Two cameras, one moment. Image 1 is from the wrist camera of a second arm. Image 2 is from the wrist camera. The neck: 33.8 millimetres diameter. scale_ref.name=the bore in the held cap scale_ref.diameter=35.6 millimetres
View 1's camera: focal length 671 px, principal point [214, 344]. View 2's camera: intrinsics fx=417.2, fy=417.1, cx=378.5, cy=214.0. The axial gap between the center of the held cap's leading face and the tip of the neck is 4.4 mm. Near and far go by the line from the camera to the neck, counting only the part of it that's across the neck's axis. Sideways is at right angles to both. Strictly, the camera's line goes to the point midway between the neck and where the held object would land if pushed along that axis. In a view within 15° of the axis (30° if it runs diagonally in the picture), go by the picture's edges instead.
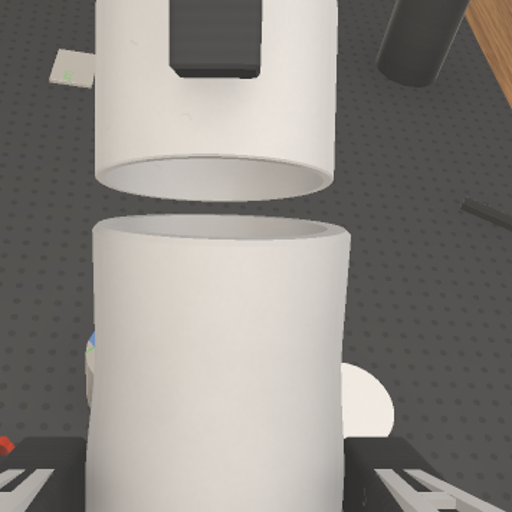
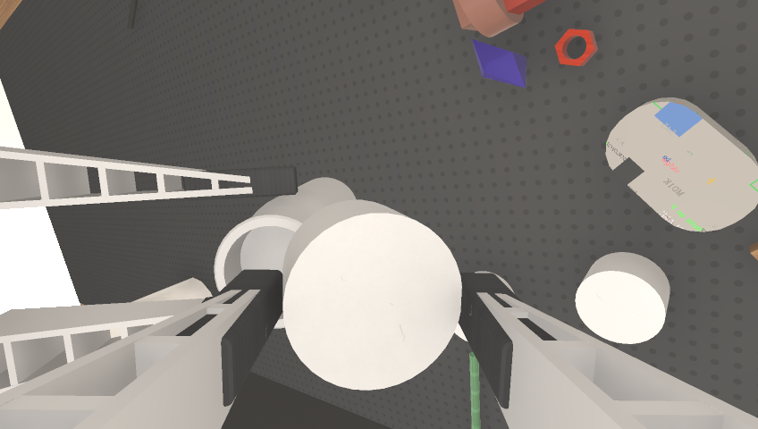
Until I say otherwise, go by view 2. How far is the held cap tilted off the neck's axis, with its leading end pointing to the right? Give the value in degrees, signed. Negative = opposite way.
-11

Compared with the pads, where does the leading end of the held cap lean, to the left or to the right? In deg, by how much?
left, 12 deg

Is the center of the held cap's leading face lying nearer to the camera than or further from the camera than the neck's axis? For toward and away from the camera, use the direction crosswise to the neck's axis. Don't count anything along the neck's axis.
nearer

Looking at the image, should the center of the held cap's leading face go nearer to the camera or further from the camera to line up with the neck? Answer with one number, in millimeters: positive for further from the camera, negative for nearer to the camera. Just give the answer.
13.1

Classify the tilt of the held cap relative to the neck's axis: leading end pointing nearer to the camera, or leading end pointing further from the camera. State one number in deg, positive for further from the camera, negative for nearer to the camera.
7

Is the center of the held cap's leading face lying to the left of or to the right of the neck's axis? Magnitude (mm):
right, 20.0 mm

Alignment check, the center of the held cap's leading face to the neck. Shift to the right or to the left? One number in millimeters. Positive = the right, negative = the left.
-20.0
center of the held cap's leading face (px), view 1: [214, 182]
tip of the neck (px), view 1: [221, 224]
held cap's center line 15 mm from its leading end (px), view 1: [215, 90]
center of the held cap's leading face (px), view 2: [355, 270]
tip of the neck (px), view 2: [272, 273]
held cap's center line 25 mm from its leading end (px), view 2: [375, 300]
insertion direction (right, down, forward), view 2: [0.00, -0.16, 0.99]
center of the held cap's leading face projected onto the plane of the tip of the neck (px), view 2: [356, 265]
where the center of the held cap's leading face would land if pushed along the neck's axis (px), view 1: [213, 210]
